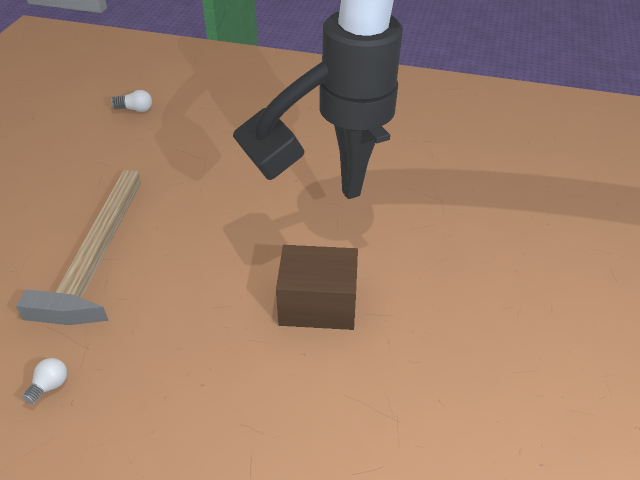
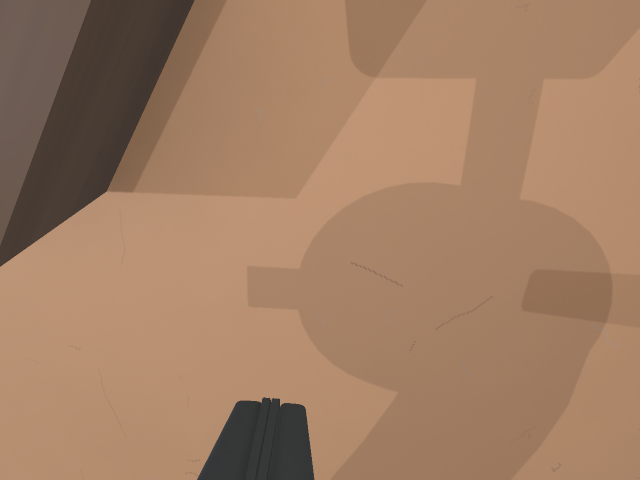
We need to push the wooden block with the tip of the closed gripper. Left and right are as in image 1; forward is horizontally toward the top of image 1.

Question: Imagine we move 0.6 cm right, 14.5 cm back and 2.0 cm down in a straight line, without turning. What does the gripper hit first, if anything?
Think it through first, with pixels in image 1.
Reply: Path of the gripper's tip: (351, 194) to (362, 327)
Height above the table: 6.1 cm to 4.1 cm
After 7.6 cm, a finger hits the wooden block at (357, 253).
Answer: The wooden block
